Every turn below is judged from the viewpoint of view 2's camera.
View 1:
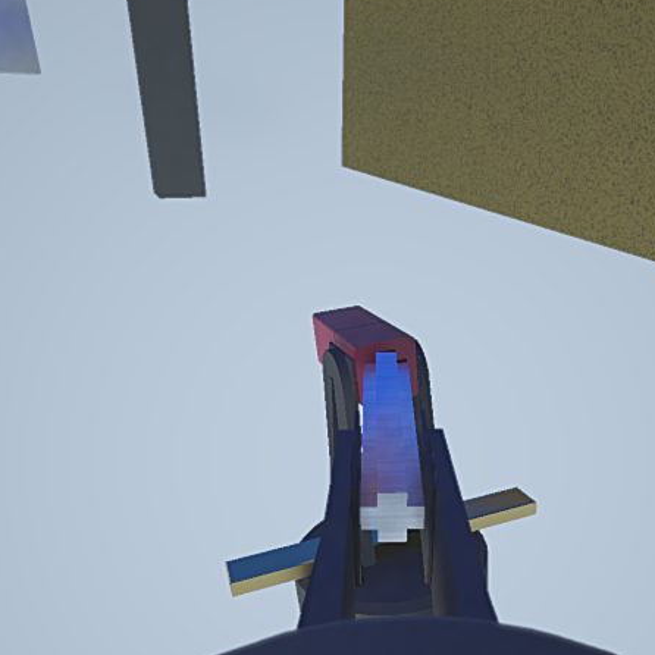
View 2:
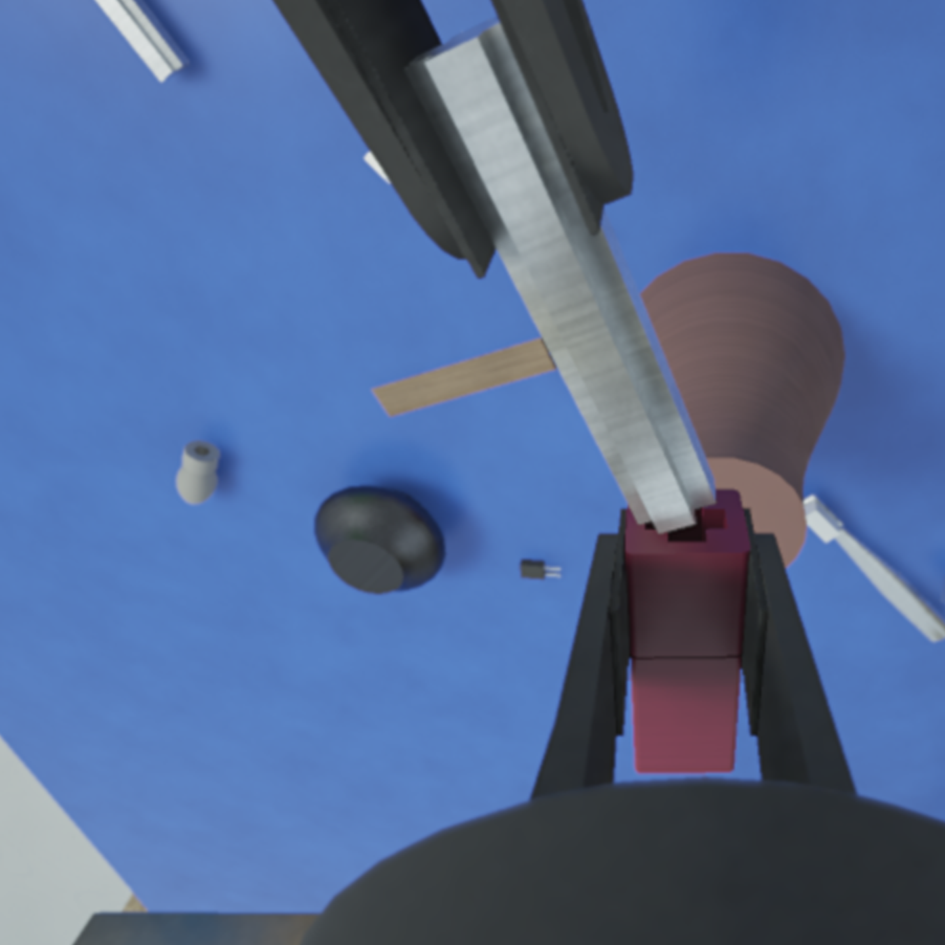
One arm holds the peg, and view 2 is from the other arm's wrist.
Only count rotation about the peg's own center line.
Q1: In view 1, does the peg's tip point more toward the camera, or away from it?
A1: Away
